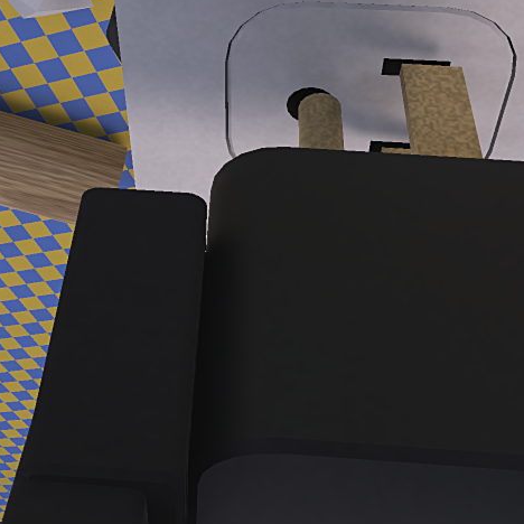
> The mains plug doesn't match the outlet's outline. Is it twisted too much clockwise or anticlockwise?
clockwise
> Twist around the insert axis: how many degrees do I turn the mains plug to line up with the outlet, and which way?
2.4°, counterclockwise
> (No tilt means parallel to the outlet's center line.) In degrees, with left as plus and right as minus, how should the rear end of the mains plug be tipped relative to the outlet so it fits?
+1.9°
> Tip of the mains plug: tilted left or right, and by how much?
Left by 1.9°
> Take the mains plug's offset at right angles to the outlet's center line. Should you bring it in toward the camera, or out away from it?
Out away from it
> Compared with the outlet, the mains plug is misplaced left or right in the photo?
Right
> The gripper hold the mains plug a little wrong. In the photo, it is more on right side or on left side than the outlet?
Right side
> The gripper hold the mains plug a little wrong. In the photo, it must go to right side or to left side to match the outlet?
Left side
